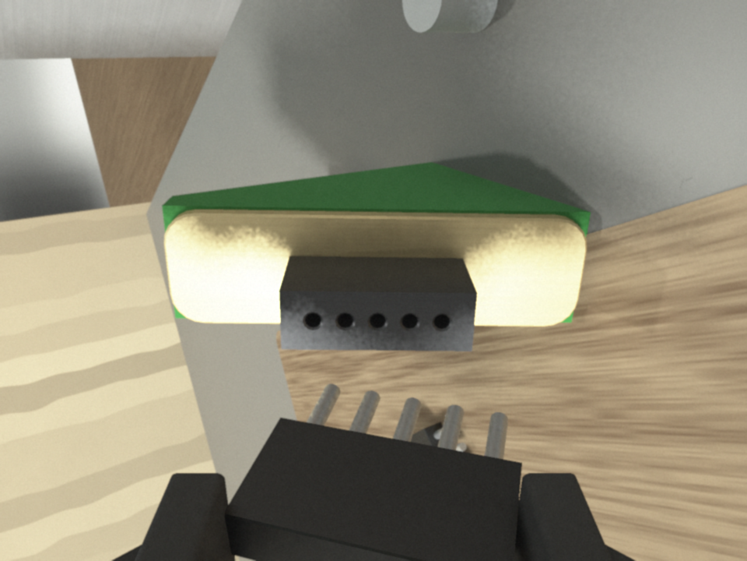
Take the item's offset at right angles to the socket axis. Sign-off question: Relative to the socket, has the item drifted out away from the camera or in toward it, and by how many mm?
In toward the camera, 1.8 mm
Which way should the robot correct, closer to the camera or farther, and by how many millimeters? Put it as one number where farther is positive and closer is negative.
+1.8 mm
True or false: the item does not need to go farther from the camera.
False
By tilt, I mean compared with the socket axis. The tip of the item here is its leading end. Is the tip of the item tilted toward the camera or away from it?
toward
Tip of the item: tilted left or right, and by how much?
Right by 17°
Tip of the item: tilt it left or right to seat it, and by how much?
Left by 17°
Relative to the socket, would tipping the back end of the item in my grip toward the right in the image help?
Yes
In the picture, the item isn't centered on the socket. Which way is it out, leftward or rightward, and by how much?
Rightward, 6.0 mm
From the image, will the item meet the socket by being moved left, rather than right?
Yes
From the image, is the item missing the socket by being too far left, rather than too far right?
No
